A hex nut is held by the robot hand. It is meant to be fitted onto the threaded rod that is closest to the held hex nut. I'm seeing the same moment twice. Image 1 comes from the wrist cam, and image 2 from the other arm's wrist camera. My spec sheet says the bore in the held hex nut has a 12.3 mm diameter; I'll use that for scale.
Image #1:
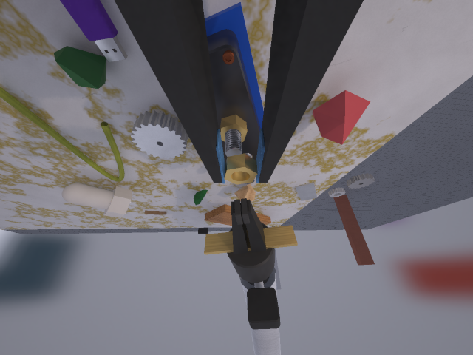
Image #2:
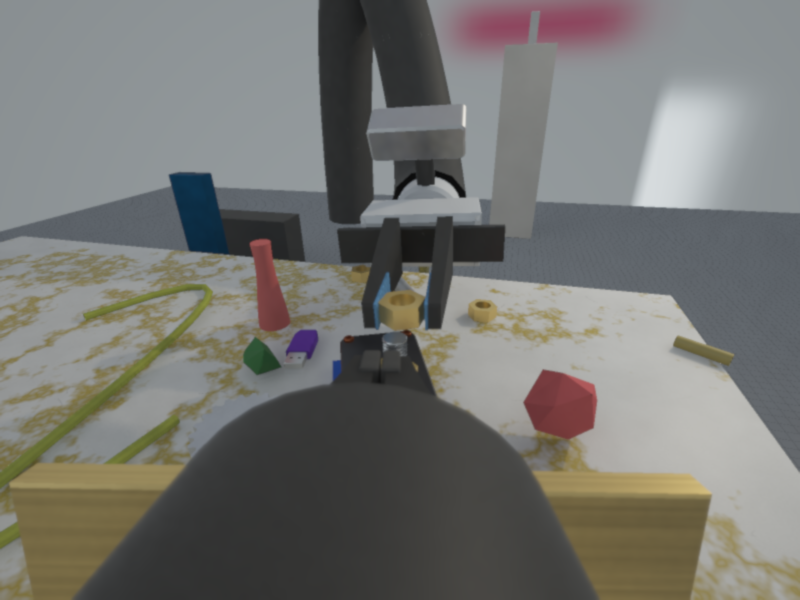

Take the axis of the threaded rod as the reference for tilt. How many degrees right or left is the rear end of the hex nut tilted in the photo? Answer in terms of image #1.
3° left.

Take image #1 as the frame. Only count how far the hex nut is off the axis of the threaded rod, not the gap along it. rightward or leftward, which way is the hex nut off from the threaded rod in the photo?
rightward

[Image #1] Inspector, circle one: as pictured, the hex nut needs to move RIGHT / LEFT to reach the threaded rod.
Left

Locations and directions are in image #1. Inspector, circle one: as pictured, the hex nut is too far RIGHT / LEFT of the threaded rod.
Right
